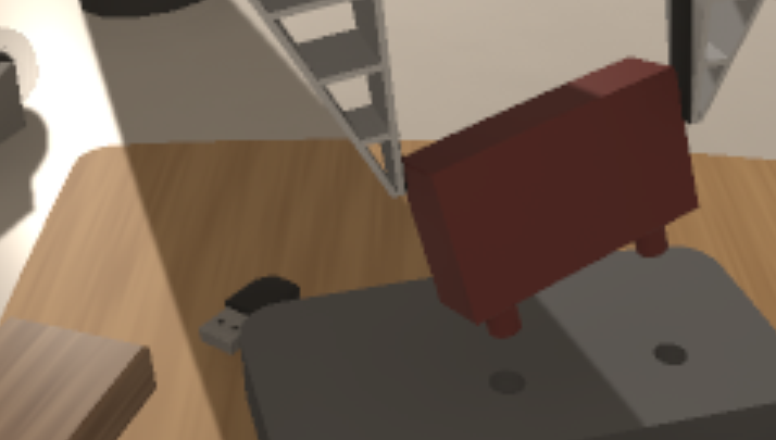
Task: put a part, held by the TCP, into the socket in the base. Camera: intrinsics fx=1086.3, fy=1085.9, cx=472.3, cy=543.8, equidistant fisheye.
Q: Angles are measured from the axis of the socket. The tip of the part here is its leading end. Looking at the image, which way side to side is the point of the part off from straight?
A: Right
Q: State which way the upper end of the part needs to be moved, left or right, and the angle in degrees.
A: Right, 18 degrees
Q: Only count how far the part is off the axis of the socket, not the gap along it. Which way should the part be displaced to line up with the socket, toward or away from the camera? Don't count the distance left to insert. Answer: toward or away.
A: toward
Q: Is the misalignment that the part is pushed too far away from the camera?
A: Yes
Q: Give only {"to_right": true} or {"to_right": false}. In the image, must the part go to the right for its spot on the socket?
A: {"to_right": true}
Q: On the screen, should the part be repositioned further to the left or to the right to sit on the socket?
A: It should be repositioned further to the right.
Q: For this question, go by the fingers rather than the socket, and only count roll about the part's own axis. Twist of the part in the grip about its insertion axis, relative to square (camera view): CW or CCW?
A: CCW
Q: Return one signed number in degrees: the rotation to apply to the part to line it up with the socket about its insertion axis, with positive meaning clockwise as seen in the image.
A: 13
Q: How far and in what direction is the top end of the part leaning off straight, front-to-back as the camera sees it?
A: 3° away from the camera
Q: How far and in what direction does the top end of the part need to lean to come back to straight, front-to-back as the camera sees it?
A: 3° toward the camera
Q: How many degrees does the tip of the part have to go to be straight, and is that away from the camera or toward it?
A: 3°, away from the camera
